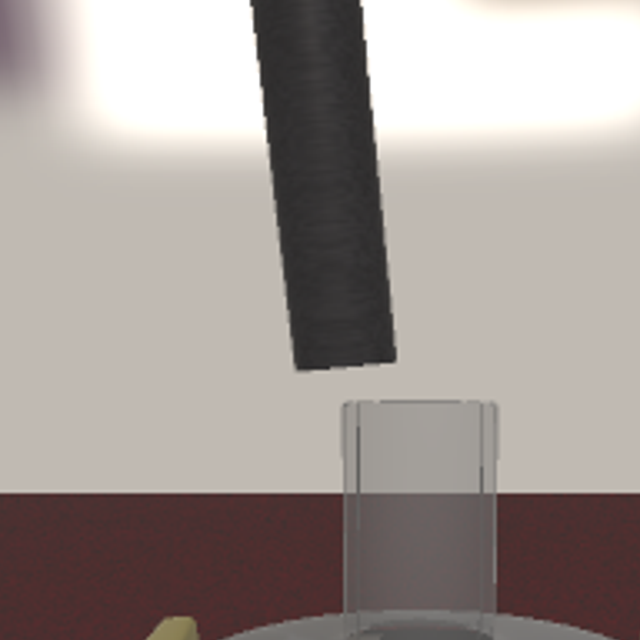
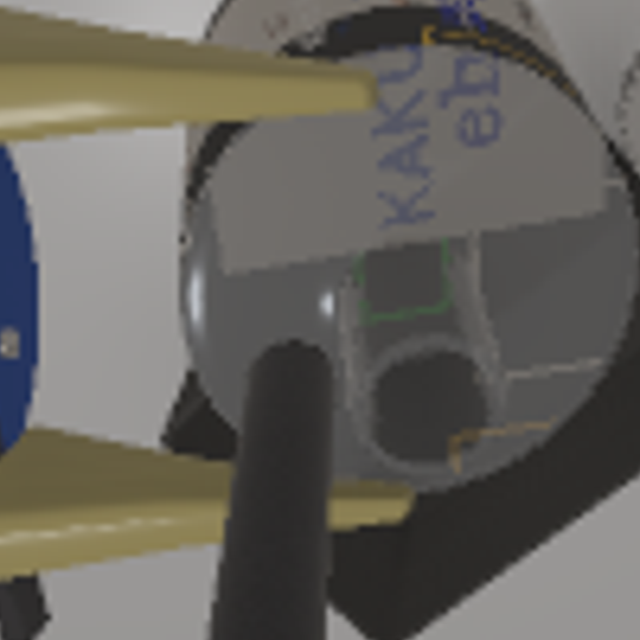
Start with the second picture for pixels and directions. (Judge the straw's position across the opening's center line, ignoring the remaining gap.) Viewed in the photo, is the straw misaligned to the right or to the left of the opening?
Left
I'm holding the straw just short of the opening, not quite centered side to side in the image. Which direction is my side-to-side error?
Leftward.
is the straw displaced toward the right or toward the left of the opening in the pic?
toward the left
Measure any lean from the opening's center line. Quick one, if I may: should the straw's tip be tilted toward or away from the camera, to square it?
Toward
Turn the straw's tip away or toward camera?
toward
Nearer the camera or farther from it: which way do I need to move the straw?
Farther from it.
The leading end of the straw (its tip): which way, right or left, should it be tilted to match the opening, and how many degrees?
Left, 3°
